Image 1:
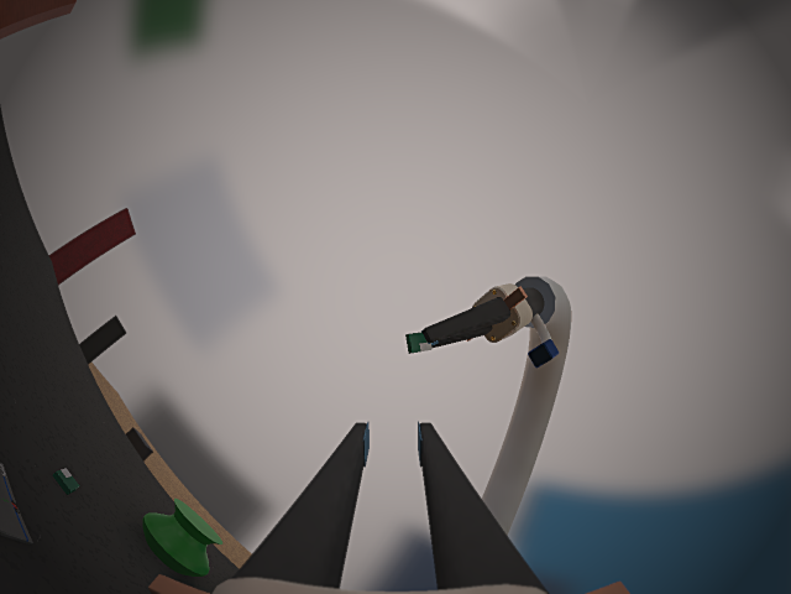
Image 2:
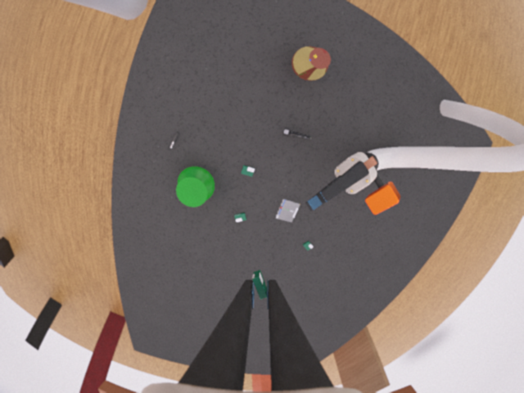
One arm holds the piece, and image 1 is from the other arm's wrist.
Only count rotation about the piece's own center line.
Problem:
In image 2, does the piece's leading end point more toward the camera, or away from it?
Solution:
Away
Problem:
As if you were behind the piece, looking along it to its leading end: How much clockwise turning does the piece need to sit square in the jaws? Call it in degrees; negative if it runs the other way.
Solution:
20
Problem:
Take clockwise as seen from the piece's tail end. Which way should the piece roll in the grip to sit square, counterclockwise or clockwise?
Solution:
Clockwise
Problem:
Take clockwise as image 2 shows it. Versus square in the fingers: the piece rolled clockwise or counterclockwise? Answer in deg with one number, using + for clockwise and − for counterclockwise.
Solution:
-20
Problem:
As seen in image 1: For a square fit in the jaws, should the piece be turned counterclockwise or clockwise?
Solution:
Counterclockwise
